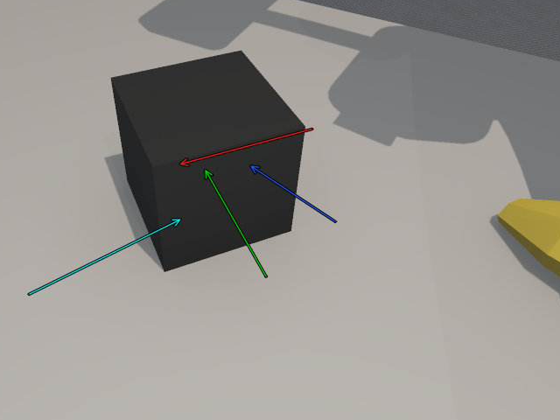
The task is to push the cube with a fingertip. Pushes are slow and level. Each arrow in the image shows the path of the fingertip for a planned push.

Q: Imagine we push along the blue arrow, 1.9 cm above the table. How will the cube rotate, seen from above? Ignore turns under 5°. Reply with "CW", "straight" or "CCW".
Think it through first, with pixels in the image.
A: The push goes from (335, 221) to (251, 166).
In the image, it goes mostly left.
The center of mass is at (204, 157). Projected to the push's height, it's at (204, 166).
The push's line passes above the center of mass.
Pushing left, above the center of mass, turns it counterclockwise.
Answer: CCW
